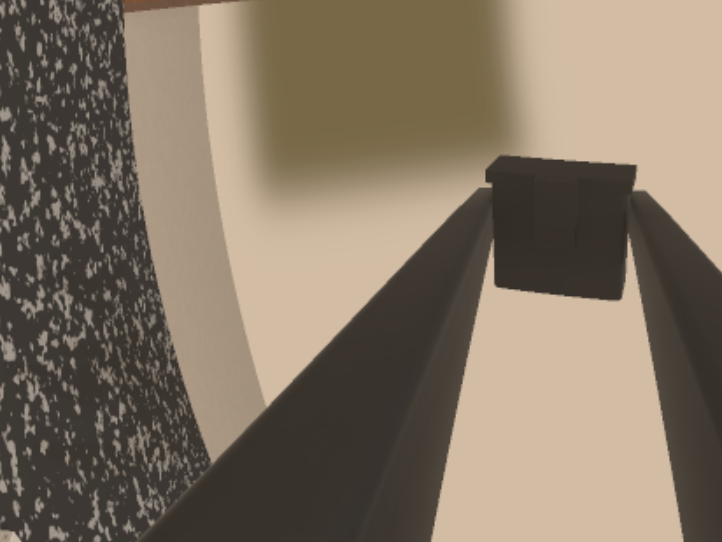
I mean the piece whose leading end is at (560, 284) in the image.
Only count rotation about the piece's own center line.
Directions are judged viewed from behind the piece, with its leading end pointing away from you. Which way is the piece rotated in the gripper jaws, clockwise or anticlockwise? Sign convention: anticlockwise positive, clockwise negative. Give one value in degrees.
-11

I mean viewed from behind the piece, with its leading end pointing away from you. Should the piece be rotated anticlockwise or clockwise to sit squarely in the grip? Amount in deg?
anticlockwise, 11 deg

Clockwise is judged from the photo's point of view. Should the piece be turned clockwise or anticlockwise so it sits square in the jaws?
anticlockwise
